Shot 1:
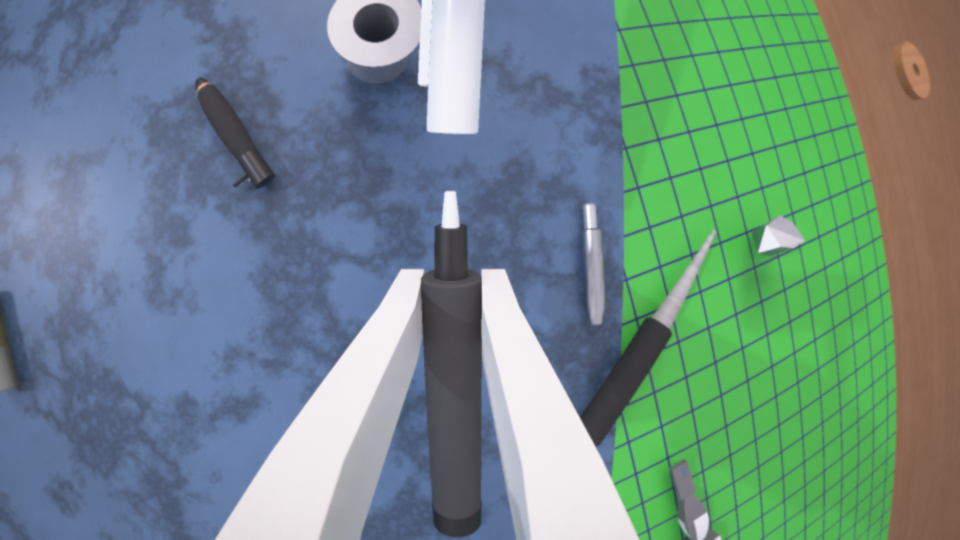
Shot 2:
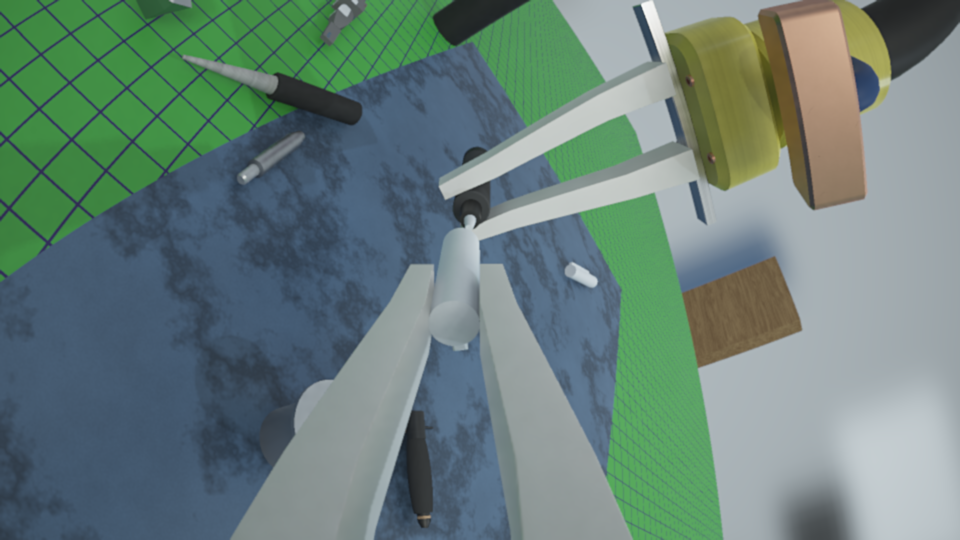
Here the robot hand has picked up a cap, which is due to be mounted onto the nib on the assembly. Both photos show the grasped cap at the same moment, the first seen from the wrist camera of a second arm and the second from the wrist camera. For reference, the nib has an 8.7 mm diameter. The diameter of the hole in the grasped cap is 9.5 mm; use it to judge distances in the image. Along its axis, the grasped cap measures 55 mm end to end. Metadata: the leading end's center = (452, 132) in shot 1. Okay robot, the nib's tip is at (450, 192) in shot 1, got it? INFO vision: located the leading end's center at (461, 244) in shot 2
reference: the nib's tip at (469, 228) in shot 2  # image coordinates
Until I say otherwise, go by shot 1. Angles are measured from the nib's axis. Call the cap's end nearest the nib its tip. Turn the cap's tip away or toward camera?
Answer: toward
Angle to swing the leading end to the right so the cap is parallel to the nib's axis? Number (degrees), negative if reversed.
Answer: 2.5
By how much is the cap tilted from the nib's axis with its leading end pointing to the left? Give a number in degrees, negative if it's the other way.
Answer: 2.5
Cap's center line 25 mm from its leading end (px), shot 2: (458, 274)
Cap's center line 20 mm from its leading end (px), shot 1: (456, 49)
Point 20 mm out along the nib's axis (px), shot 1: (449, 108)
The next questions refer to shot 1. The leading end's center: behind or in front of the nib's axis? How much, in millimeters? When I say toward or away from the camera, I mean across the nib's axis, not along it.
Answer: 2.0 mm behind
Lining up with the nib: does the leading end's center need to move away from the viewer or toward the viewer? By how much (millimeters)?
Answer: 2.0 mm toward
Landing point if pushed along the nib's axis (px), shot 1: (452, 191)
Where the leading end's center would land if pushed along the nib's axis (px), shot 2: (463, 229)
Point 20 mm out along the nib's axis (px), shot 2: (466, 250)
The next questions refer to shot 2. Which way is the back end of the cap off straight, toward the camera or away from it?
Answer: Toward the camera, by 3.7°.
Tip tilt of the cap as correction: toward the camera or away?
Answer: As correction, the tip should be tilted 3.7° toward the camera.
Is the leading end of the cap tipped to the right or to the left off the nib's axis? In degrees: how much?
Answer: 1.1 degrees left
